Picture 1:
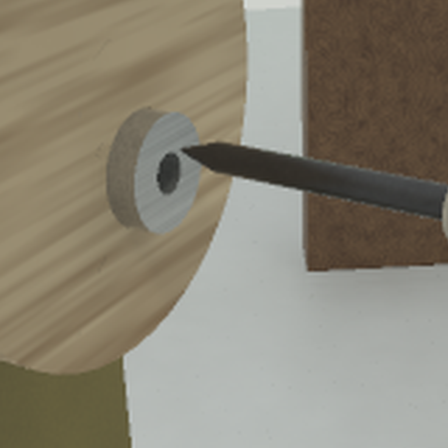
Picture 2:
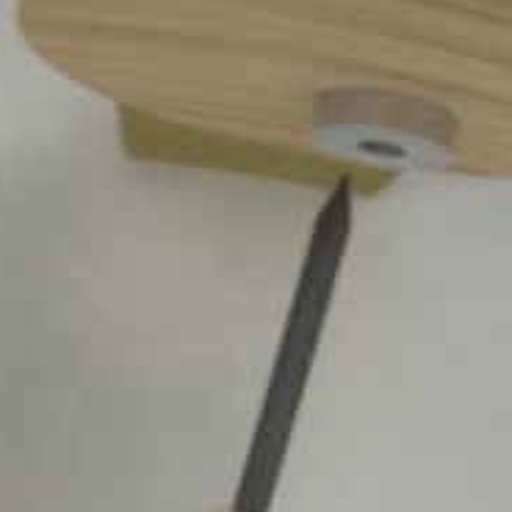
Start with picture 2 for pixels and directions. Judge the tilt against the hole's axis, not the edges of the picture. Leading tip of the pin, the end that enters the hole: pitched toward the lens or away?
Away
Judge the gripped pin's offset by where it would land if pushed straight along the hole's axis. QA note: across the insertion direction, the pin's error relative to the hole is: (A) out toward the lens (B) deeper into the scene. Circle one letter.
A
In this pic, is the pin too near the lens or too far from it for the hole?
Too near
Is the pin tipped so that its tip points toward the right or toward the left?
Its tip points toward the right.
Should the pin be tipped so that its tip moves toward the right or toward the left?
Its tip should move toward the left.
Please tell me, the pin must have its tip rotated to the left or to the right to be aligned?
To the left.
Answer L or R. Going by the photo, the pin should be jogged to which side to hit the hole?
R
